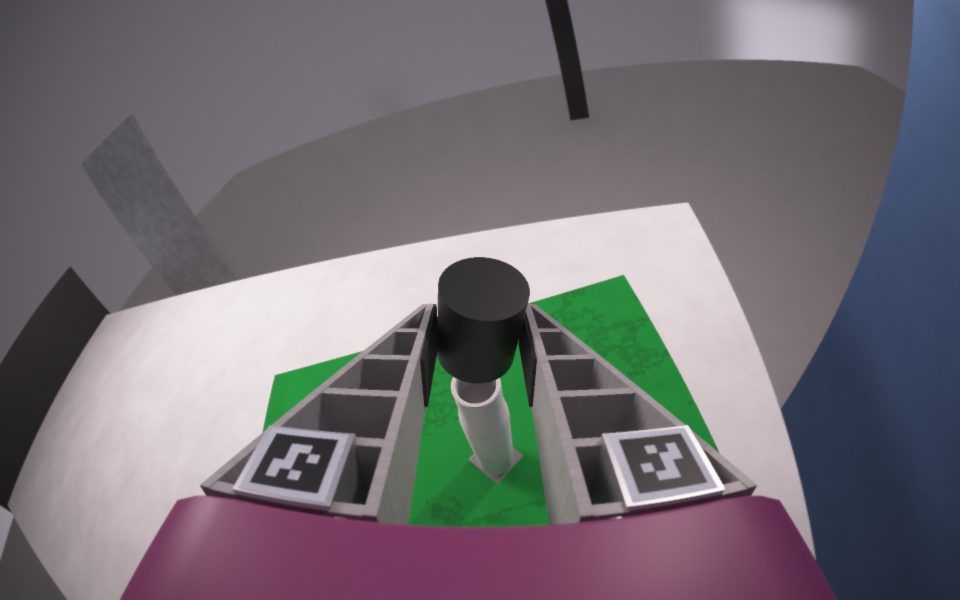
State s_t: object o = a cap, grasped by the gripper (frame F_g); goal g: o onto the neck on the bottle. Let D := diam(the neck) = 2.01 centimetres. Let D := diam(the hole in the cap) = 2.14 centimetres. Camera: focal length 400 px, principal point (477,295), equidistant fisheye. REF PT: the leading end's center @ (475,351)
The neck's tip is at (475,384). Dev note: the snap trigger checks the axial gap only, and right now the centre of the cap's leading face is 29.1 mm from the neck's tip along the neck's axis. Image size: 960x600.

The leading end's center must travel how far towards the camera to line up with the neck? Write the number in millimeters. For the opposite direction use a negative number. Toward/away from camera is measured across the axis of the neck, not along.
-1.7
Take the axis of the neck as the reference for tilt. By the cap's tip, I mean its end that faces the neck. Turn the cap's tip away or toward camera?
away
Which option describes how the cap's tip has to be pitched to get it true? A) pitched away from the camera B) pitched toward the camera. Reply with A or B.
A
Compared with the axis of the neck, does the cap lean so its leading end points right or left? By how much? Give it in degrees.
left, 13°
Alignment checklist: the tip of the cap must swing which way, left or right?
right
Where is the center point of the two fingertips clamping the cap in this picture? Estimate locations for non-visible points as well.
(478,324)
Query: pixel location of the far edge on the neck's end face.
(470,363)
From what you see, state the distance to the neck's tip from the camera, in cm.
16.0 cm
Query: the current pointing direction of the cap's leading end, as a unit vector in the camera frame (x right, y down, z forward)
[-0.09, 0.71, 0.70]
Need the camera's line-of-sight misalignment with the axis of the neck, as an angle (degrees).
25°
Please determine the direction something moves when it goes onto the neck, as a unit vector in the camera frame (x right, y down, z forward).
[0.10, 0.59, 0.80]
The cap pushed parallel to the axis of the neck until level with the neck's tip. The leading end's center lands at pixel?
(483,386)
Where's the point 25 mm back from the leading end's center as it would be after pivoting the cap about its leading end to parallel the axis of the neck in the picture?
(465,308)
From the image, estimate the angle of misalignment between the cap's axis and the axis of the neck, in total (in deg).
14°
